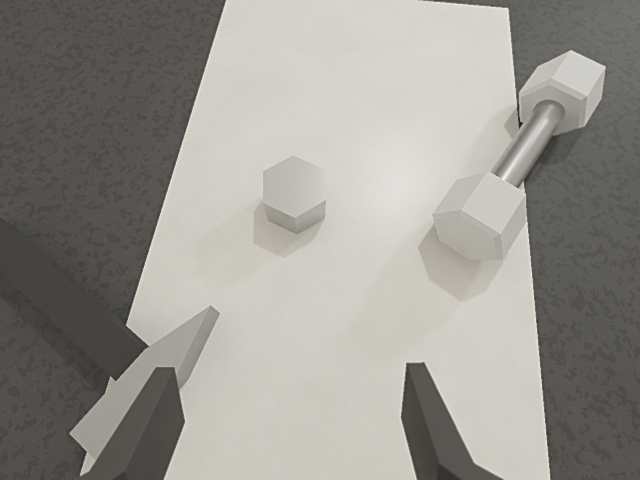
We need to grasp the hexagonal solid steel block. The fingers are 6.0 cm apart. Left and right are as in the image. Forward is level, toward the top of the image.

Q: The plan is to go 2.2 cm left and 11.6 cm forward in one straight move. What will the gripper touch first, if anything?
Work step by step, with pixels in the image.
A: Path of the gripper's tip: (292, 393) to (241, 66)
Height above the table: 16.7 cm to 16.7 cm
Nothing is in the way.
Answer: Nothing
